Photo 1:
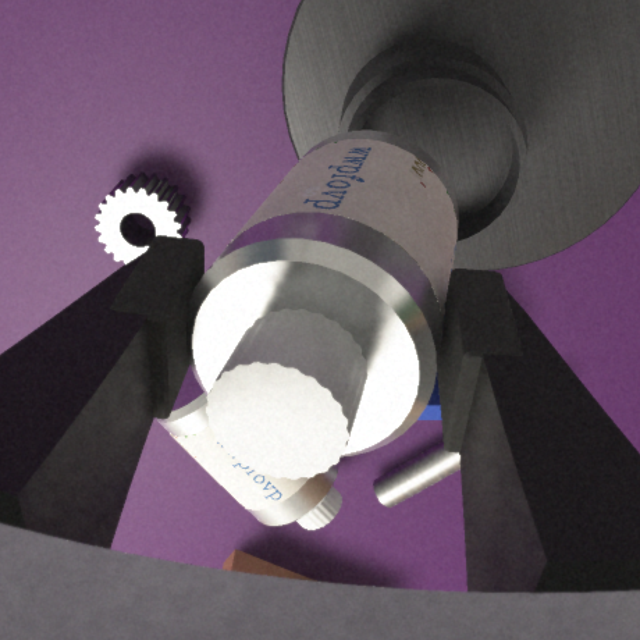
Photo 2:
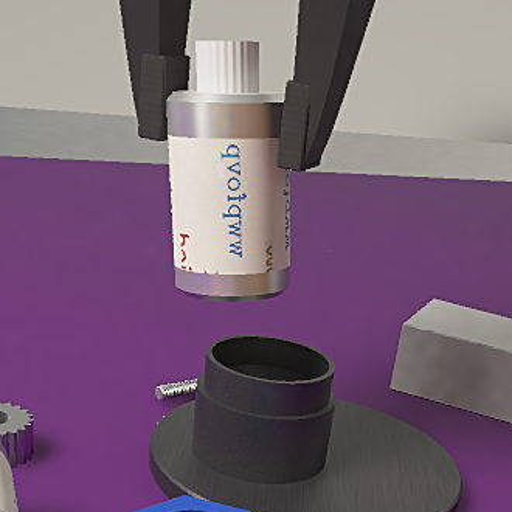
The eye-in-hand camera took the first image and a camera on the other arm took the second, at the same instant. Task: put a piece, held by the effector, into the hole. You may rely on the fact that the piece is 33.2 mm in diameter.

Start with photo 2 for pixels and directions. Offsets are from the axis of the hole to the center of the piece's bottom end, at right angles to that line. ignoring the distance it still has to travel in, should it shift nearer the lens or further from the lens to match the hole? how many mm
nearer the lens, 1.5 mm

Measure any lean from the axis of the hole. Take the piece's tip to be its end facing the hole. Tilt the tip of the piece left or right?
Left

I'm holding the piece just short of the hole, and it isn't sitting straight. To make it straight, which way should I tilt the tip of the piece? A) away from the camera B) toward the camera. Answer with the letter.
A

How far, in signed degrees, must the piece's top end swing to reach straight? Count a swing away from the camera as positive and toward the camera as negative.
-5°

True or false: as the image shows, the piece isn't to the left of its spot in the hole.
False
